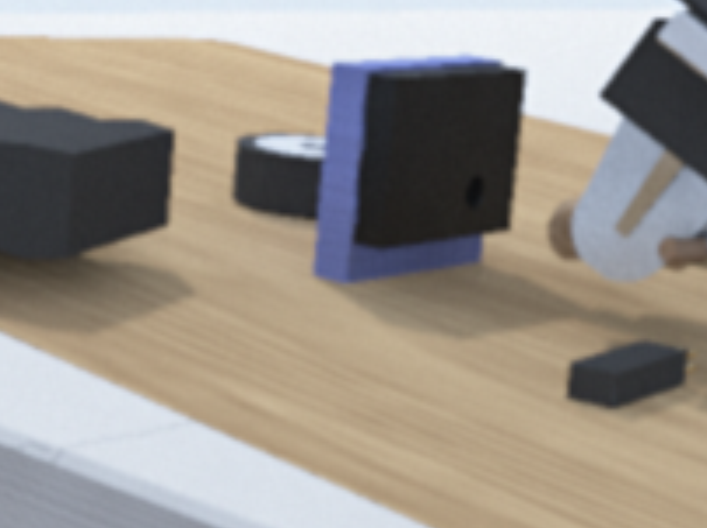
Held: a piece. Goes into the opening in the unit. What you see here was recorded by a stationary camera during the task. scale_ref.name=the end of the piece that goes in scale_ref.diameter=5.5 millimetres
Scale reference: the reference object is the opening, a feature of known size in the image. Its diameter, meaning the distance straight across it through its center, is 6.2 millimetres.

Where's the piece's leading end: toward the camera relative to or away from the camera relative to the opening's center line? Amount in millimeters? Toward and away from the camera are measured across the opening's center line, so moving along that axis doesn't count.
Away, 0.6 mm
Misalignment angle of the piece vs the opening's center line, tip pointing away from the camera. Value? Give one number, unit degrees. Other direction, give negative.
17
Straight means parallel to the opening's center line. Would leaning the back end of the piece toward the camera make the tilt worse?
Yes
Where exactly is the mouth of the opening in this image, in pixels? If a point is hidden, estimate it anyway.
[475, 192]
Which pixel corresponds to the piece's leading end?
[555, 226]
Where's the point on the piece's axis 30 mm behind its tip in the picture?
[663, 242]
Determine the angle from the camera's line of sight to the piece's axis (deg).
41°
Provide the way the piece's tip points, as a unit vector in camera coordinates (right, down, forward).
[-0.58, -0.15, 0.80]
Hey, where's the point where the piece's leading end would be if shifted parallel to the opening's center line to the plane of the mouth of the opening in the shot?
[473, 209]
